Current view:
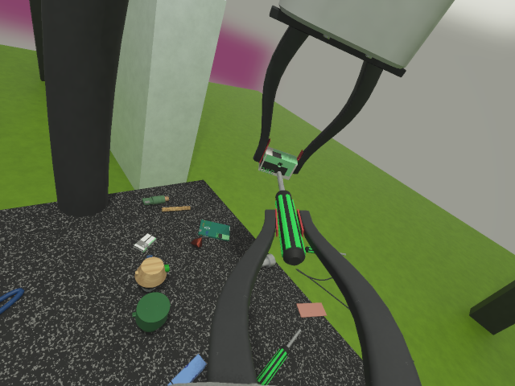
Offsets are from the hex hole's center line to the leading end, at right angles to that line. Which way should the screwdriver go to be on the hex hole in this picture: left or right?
right

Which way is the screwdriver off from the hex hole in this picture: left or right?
left

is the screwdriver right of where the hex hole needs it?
no

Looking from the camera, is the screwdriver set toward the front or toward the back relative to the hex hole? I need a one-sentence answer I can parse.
It is set toward the front.

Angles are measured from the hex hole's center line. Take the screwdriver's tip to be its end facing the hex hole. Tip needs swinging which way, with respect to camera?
Toward the camera.

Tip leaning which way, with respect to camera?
Away from the camera.

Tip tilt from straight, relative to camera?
9° away from the camera.

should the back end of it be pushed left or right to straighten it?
left
